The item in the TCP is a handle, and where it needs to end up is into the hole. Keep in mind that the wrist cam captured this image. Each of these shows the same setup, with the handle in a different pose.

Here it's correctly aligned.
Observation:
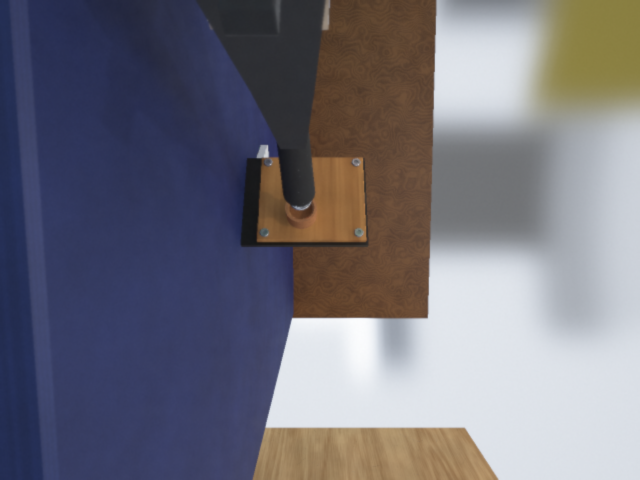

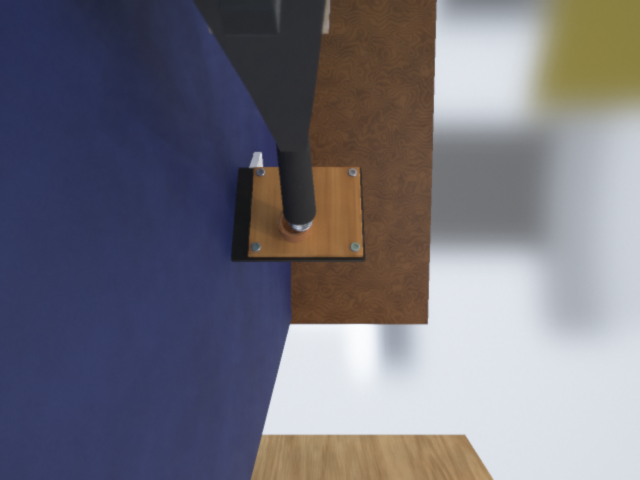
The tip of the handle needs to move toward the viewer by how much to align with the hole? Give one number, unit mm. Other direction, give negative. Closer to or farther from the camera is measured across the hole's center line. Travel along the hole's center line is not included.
-3
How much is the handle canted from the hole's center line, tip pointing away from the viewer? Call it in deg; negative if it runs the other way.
-10
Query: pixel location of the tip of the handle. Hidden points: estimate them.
(300, 221)
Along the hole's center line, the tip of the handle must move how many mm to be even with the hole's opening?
4 mm

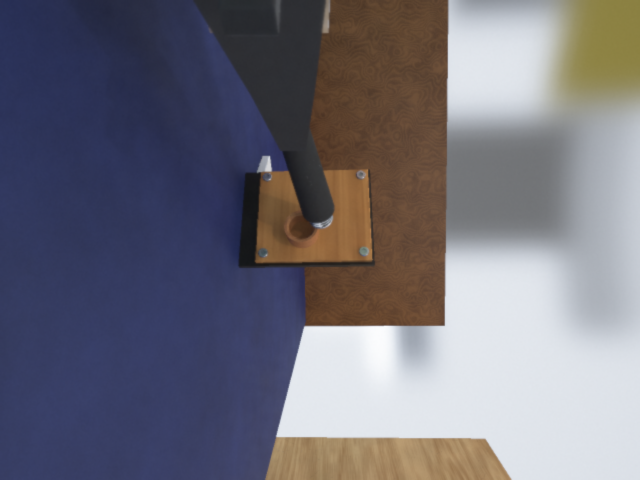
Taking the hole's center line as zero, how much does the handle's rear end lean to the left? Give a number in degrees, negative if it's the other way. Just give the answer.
6
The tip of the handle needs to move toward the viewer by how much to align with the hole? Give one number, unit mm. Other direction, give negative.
2
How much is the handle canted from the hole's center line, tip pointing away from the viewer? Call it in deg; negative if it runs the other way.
-11
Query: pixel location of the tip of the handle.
(321, 219)
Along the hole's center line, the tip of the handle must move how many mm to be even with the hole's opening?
2 mm

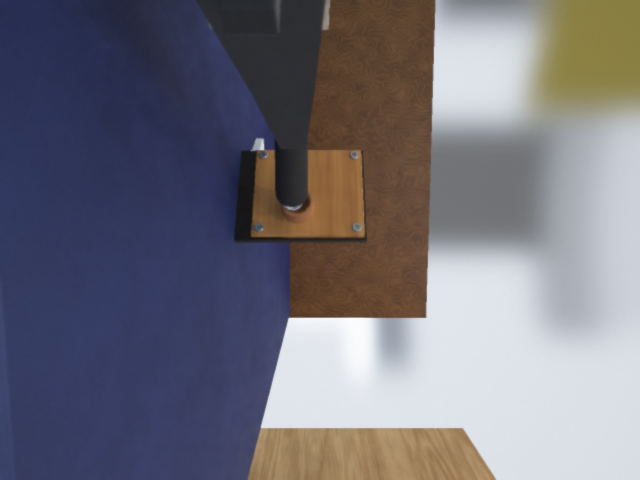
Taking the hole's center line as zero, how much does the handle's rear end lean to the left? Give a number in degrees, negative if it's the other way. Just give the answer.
-3
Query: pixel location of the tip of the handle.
(291, 200)
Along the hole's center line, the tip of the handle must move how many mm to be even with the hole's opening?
2 mm

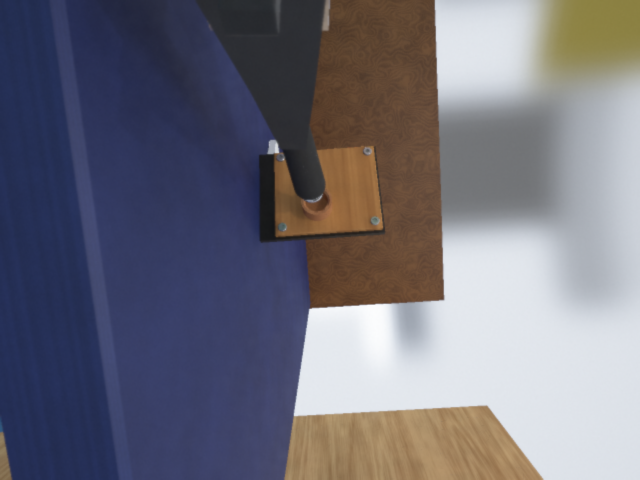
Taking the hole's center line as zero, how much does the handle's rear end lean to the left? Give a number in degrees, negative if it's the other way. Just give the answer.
3
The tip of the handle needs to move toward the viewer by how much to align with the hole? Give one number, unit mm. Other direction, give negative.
-1
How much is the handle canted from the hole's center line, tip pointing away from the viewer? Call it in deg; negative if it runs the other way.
1
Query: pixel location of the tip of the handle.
(311, 192)
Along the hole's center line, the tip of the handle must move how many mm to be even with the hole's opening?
15 mm
